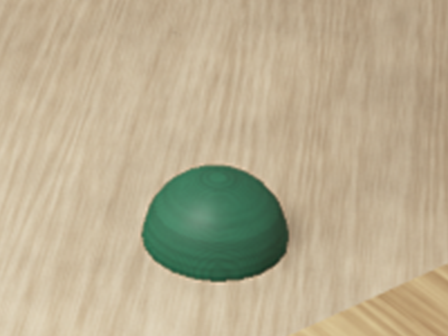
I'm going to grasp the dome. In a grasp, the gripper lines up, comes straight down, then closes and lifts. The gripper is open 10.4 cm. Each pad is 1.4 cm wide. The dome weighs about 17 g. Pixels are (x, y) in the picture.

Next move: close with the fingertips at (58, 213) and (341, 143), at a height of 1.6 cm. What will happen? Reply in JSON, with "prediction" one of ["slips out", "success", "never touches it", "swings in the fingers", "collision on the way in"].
{"prediction": "slips out"}
